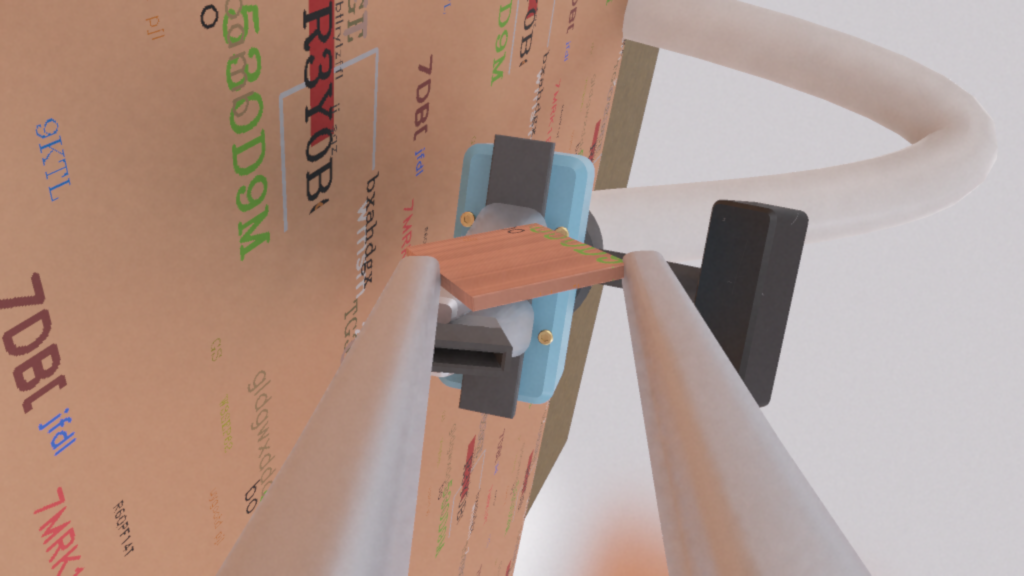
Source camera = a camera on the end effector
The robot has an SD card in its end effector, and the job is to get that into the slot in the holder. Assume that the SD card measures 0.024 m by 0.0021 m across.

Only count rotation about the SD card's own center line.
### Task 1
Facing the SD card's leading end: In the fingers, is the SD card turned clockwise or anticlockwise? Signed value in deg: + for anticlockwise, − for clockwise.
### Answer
-4
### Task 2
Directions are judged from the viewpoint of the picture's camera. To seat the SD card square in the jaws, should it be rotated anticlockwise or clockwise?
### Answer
clockwise
